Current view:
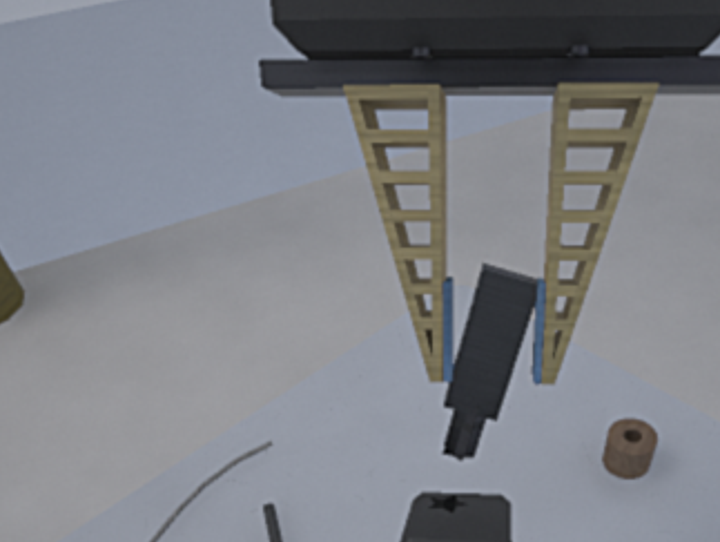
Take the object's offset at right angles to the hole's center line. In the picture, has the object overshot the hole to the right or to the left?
It has overshot to the right.
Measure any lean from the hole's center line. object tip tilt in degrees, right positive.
-15
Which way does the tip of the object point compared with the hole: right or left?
Left
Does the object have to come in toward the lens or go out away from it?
in
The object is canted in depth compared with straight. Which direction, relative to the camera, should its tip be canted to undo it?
Toward the camera
